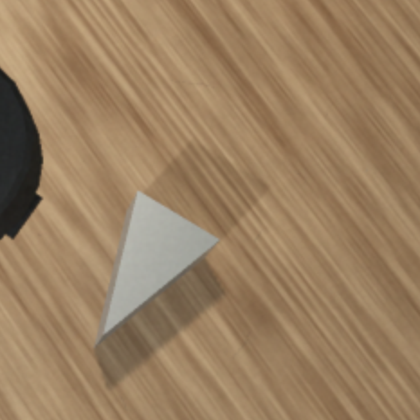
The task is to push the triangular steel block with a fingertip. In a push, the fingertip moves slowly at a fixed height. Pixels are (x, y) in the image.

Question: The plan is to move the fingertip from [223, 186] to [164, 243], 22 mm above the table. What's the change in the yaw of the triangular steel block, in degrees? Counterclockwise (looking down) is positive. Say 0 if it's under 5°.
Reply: 0
